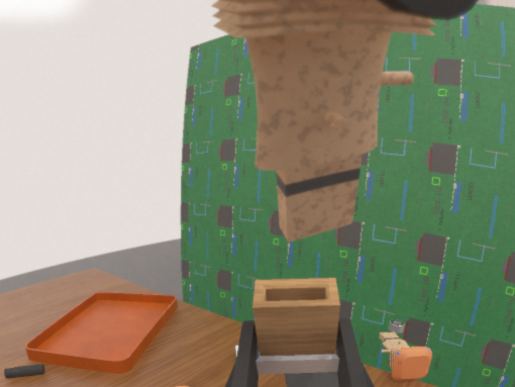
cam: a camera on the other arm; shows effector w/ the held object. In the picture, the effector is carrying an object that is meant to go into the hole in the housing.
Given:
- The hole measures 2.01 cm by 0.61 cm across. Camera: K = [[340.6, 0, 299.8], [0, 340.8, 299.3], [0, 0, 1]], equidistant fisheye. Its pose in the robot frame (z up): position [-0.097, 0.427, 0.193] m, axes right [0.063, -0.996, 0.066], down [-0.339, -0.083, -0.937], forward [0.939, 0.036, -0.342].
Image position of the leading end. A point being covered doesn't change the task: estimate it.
(316, 226)
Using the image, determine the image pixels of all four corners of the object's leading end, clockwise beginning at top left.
(281, 229), (341, 212), (350, 224), (289, 242)
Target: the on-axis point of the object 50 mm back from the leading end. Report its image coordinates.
(323, 44)
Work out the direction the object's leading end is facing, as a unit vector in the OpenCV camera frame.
[0.00, 0.57, 0.82]
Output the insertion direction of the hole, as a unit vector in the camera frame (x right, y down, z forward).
[0.01, 0.73, 0.68]
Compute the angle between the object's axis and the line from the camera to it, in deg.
47.4°
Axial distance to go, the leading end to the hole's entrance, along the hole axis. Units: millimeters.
24.8 mm
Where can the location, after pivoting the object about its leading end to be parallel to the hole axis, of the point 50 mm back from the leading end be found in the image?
(319, 39)
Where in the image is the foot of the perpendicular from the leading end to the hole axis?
(294, 226)
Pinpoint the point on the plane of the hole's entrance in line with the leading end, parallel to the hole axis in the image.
(314, 292)
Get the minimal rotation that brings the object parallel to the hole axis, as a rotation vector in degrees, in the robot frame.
[-1, 12, -1]
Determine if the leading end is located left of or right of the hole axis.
right
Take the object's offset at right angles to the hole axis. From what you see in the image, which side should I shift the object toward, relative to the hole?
The left
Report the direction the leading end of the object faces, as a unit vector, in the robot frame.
[0.57, -0.02, -0.82]
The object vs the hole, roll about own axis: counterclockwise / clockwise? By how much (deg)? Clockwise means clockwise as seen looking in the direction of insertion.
counterclockwise, 21.4°
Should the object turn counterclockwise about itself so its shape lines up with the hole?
no
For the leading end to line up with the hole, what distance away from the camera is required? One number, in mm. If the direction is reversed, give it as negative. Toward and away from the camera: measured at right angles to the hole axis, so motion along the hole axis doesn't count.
0.1
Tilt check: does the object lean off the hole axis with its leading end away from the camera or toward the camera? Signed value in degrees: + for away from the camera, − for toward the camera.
11.8
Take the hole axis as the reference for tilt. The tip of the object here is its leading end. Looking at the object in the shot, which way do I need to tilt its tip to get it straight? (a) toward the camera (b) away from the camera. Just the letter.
a
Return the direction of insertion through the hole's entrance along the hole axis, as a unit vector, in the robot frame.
[0.40, -0.04, -0.92]
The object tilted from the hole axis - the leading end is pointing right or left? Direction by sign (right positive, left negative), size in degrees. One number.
-0.6
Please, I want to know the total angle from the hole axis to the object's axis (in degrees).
11.8°
